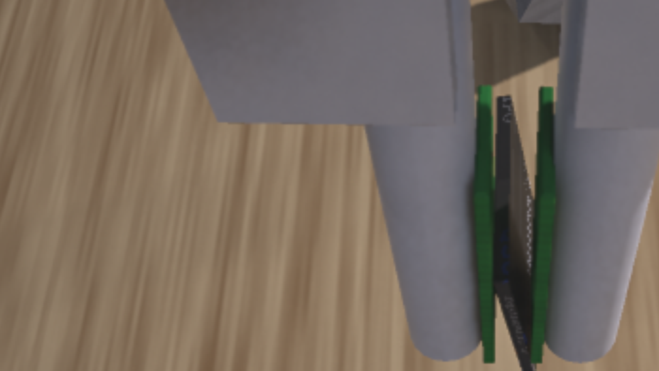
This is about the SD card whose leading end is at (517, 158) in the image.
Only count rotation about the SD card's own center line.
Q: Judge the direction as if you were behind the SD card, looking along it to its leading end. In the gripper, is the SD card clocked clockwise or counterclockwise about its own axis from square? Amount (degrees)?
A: Counterclockwise, 10°
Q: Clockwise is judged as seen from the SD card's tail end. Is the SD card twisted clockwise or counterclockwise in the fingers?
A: Counterclockwise
